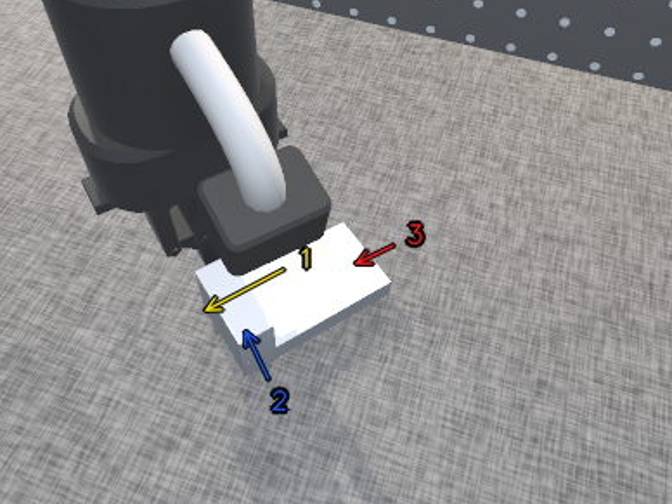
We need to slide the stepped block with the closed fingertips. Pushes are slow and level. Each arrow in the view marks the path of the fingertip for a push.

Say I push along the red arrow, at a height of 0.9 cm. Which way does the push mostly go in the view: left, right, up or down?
left

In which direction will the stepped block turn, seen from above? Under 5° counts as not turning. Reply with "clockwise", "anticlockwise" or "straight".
straight
